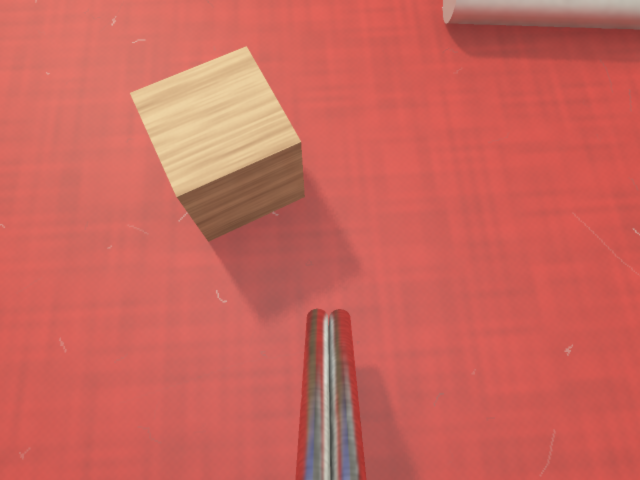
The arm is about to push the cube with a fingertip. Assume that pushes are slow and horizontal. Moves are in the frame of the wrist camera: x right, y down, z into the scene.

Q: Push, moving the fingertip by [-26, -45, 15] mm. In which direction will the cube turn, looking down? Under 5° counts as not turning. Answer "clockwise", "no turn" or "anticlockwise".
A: no turn

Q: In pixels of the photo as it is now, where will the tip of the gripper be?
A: [249, 195]

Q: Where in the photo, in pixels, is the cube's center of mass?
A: [226, 150]

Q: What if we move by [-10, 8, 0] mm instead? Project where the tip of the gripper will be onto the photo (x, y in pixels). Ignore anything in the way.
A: [292, 367]

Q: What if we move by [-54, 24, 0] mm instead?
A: [144, 421]

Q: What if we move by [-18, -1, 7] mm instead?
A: [270, 333]
